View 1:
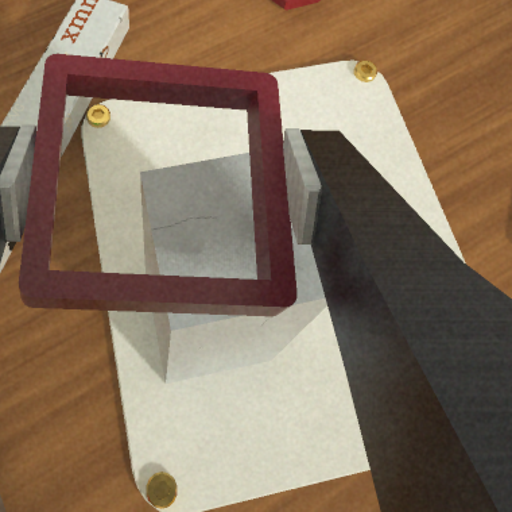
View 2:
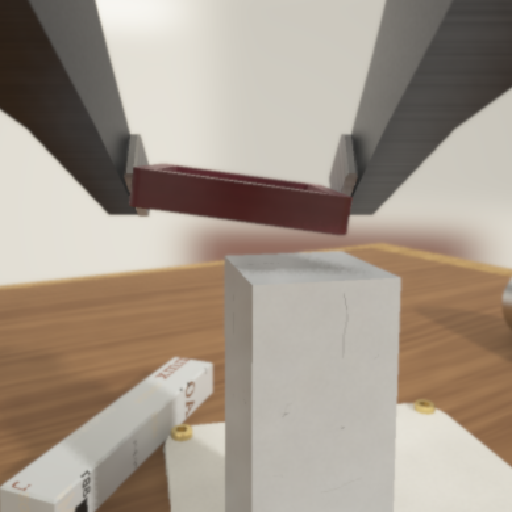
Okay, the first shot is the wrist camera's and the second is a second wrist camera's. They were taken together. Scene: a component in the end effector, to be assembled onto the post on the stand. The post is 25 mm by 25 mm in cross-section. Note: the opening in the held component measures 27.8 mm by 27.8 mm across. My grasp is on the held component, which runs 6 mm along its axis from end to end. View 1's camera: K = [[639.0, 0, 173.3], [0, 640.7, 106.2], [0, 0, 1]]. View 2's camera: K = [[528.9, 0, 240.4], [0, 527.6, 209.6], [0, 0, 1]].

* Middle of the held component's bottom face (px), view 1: (157,188)
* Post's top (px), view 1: (234,231)
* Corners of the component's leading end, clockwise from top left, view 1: (46,74), (265,94), (283,317), (19,307)
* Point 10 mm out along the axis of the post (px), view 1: (241,207)
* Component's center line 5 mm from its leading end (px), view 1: (162,174)
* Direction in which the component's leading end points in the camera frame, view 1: [-0.16, 0.49, 0.86]
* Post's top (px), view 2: (303,265)
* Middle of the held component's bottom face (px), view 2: (238,210)
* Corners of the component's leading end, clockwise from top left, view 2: (126,206), (160,190), (316,212), (348,237)
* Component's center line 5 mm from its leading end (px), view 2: (242,183)
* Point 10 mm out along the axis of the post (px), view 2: (304,211)
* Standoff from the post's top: 9.9 mm
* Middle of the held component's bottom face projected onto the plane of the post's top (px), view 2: (238,262)
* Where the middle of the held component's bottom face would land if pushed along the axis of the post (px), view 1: (157,212)
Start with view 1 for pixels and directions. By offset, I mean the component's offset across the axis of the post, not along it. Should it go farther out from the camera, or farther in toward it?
Farther in toward the camera, 0.8 mm.
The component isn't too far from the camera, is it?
Yes, it is.
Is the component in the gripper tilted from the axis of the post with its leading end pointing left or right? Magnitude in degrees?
8 degrees left
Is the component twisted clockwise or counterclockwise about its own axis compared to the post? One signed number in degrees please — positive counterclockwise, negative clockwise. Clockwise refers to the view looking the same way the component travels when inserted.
-12
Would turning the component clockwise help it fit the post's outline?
No.
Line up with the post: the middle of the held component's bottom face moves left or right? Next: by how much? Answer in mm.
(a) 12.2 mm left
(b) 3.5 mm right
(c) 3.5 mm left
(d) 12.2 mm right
d
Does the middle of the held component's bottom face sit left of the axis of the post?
Yes
